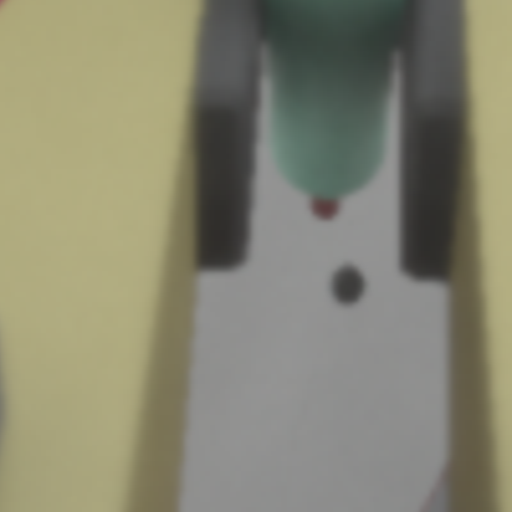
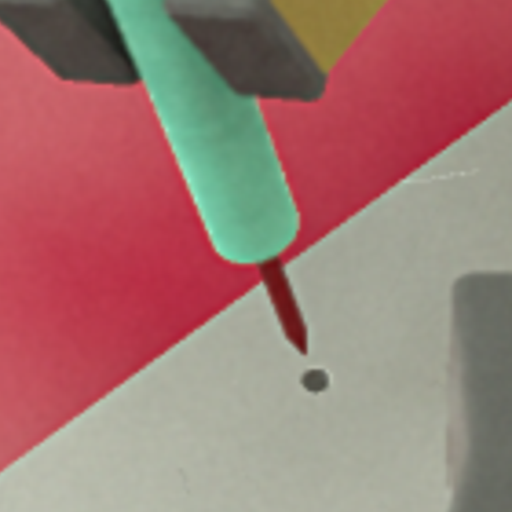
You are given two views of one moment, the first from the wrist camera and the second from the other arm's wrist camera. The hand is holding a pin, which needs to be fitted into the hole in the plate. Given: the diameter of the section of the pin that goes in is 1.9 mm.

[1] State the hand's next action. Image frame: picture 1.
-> Tilt the pin's top 13° to the left, pivoting on its leading end. Shift the pin 2.3 mm toward the bottom of the picture. Then slide it straight in.
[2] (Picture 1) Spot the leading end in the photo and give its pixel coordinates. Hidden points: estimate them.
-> [325, 218]
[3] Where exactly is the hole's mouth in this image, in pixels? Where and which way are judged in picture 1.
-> [346, 285]
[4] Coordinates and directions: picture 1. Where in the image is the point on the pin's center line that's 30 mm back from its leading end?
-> [331, 49]
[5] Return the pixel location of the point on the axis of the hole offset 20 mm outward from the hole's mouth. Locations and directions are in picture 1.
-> [277, 190]
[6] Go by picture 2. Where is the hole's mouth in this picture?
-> [315, 379]
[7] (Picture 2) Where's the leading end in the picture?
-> [304, 354]
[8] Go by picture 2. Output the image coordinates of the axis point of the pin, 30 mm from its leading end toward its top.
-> [200, 88]
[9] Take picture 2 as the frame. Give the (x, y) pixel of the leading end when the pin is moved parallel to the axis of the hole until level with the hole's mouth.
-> [307, 400]
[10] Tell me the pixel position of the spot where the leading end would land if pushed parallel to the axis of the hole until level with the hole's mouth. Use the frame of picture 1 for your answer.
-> [347, 250]
